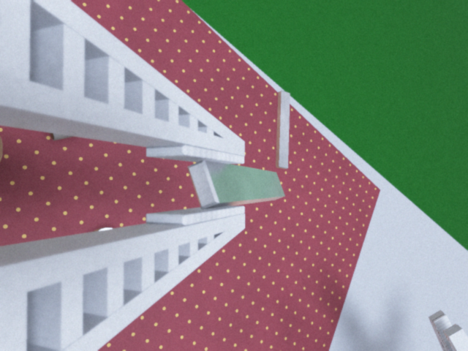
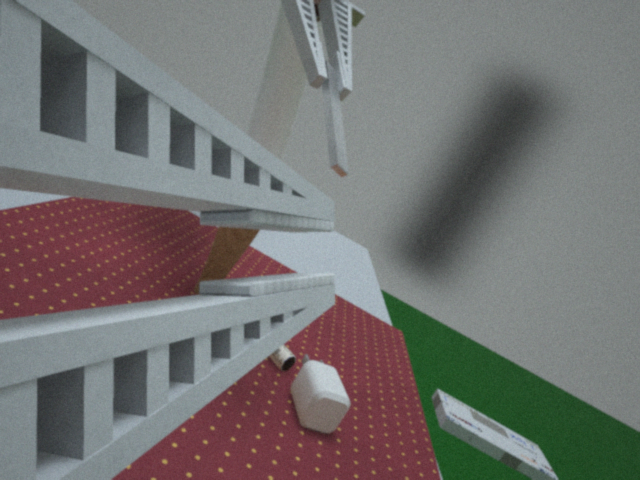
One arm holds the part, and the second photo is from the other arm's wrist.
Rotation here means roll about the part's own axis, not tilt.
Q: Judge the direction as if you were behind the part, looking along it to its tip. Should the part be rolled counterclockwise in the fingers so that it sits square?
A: No
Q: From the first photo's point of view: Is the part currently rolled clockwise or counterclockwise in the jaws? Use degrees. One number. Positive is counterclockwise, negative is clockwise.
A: 20
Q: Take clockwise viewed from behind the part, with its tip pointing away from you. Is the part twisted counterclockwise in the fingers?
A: Yes
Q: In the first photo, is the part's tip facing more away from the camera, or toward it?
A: Away
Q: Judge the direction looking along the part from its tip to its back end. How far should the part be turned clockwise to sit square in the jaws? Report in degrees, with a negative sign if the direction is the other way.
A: -20
